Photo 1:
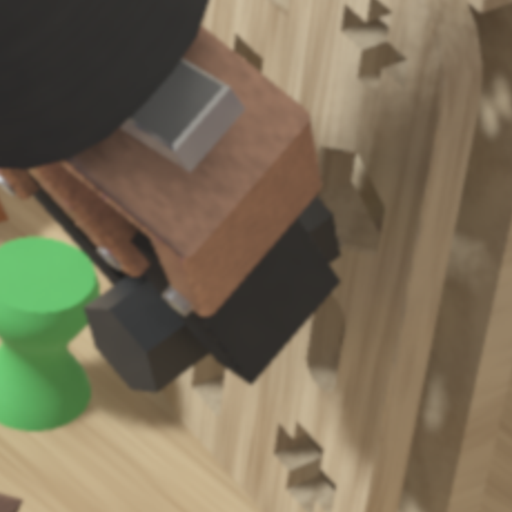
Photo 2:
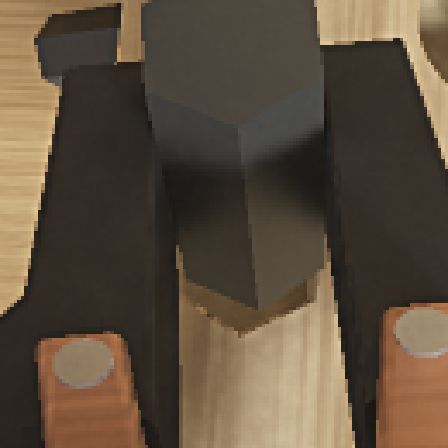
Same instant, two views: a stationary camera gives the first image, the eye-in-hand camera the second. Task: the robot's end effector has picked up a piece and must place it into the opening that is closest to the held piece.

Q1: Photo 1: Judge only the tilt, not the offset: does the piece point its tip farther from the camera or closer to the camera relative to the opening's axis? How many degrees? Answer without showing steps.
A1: Closer, 4 degrees

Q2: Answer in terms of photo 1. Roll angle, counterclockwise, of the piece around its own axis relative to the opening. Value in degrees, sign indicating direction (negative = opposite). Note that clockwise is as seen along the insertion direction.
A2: 8

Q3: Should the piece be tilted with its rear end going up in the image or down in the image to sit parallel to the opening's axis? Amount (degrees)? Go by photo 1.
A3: Up, 14 degrees

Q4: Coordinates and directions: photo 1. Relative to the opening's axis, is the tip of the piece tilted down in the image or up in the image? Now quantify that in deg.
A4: Up, 14 degrees

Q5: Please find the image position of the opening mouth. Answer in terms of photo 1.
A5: [348, 201]

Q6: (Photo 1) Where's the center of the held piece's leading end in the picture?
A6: [304, 214]

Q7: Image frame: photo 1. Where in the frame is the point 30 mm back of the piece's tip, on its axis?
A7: [167, 315]

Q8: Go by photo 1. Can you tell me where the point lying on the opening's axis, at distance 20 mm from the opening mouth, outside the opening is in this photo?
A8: [249, 238]

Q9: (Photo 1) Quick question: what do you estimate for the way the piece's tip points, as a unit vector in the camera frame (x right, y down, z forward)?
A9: [0.75, -0.55, 0.37]

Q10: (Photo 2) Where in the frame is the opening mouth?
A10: [244, 251]

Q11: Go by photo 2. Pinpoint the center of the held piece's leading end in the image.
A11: [253, 237]

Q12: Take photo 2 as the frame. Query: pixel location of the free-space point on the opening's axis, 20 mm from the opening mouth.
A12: [257, 209]

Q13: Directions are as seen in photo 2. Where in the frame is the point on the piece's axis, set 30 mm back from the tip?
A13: [237, 98]

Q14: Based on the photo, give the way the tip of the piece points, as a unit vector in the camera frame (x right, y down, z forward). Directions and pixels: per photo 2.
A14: [0.03, 0.50, 0.87]

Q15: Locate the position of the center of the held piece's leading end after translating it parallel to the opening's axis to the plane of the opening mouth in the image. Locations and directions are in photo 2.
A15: [247, 253]

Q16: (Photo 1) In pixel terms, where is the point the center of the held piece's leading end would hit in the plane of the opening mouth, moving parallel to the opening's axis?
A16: [347, 198]
